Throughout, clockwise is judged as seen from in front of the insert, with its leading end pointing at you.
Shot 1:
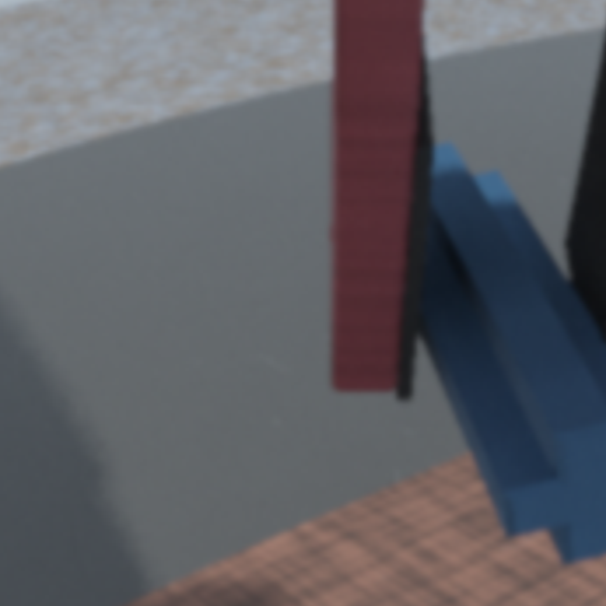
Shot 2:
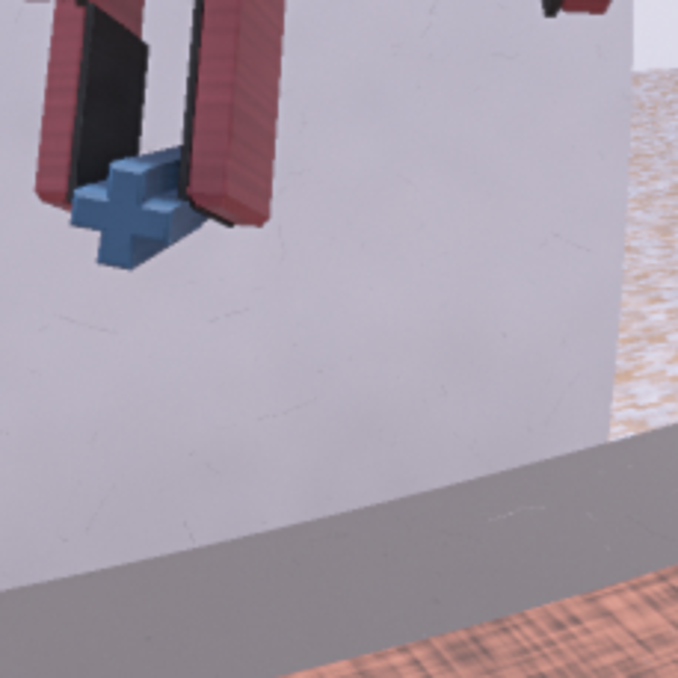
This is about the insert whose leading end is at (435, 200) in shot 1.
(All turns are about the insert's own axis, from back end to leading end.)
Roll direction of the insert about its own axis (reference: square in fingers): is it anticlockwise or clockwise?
clockwise
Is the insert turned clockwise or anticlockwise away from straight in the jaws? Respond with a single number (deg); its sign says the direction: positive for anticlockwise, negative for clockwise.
-10.3
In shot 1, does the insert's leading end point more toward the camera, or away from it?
away
